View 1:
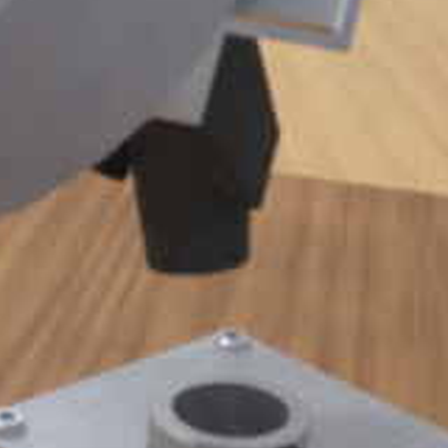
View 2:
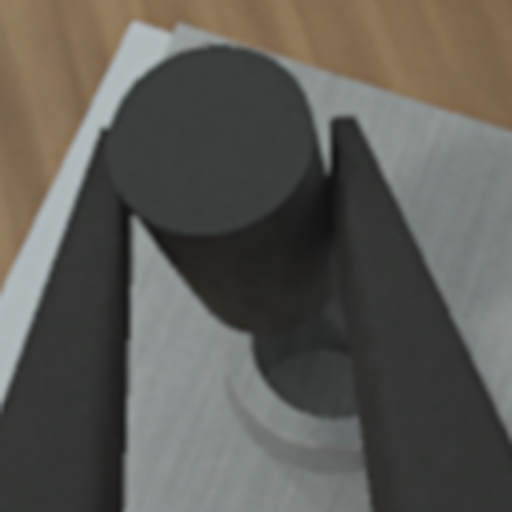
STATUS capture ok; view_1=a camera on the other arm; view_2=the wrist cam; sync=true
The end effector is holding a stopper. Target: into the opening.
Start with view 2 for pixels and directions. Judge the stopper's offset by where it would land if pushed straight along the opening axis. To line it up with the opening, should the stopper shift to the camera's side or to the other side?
the other side

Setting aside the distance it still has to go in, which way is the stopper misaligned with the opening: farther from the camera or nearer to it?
Nearer

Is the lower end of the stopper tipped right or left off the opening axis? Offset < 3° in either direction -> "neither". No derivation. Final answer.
Right
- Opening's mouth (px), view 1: (230, 409)
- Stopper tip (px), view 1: (198, 259)
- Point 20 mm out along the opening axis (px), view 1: (242, 299)
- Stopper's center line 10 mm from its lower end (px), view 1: (194, 199)
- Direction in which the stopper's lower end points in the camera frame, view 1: [0.05, 0.93, 0.36]
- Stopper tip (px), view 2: (266, 263)
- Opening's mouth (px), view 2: (331, 339)
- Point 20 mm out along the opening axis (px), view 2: (337, 278)
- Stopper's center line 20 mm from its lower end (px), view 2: (231, 187)
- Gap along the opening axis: 25.2 mm
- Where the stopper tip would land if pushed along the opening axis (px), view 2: (266, 342)
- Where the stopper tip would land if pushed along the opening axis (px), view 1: (186, 398)
